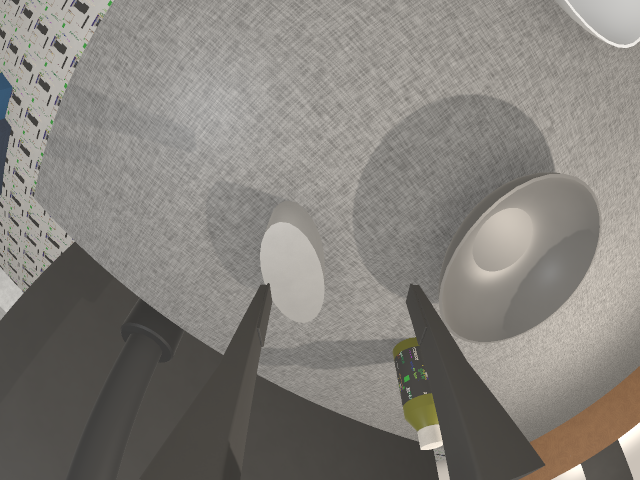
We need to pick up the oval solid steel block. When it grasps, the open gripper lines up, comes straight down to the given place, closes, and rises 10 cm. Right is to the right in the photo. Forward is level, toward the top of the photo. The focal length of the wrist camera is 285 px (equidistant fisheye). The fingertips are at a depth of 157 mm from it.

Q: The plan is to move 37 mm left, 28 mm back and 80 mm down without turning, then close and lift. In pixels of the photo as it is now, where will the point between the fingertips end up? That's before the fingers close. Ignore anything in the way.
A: [291, 254]

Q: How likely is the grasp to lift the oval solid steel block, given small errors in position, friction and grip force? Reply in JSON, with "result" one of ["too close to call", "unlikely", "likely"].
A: {"result": "too close to call"}
